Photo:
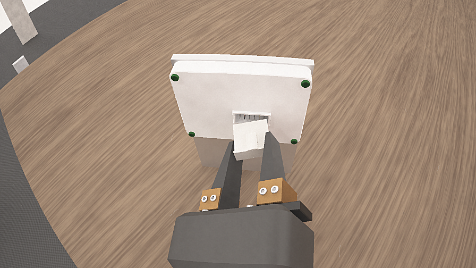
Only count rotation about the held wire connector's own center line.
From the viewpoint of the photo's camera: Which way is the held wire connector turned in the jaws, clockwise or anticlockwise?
clockwise
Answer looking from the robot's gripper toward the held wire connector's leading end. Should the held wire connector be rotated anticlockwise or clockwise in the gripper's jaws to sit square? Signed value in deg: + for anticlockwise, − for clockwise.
21
